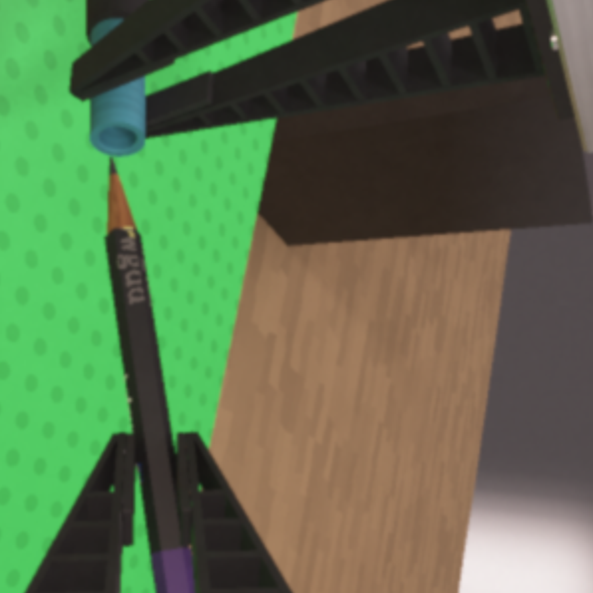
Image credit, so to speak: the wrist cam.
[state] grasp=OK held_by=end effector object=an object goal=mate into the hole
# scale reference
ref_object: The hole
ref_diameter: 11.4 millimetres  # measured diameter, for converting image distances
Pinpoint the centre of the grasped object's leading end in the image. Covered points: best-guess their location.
(111, 158)
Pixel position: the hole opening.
(117, 140)
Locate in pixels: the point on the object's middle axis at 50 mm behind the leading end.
(135, 321)
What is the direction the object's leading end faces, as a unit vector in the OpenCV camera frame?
[-0.16, -0.97, 0.21]
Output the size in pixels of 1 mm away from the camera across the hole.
2.0
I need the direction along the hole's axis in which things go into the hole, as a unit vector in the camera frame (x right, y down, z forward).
[-0.02, -0.97, 0.22]
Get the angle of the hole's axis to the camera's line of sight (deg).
55 degrees
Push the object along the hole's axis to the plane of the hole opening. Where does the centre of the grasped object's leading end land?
(111, 113)
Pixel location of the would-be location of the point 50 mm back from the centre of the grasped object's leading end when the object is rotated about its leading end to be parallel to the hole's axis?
(110, 322)
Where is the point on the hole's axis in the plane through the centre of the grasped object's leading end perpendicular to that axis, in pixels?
(117, 182)
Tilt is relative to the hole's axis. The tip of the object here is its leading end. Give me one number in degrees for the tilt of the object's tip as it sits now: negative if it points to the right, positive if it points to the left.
+8°
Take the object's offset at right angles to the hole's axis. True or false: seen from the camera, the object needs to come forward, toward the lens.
False
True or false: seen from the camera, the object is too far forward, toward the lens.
True
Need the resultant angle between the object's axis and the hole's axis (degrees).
8 degrees
